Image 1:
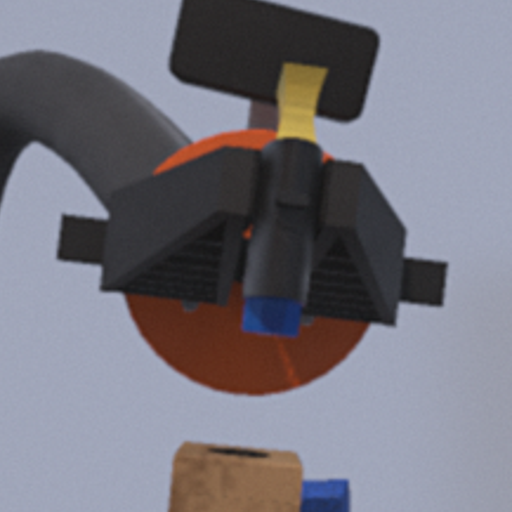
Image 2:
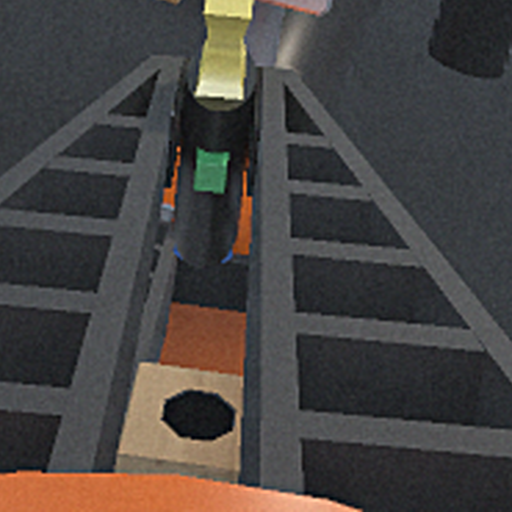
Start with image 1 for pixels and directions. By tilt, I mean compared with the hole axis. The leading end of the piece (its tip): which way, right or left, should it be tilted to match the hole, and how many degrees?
Right, 2°

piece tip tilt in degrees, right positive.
-2

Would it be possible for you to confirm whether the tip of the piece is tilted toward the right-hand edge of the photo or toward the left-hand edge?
It is tilted toward the left-hand edge.

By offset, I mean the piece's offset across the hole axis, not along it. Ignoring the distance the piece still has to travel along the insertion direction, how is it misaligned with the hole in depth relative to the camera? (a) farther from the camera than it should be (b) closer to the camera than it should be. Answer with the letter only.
b

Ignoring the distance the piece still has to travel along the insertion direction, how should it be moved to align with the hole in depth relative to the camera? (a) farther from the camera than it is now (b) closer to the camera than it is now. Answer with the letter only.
a

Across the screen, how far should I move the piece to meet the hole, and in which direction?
3 mm to the left

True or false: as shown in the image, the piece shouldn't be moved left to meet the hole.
False

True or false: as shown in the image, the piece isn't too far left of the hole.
True
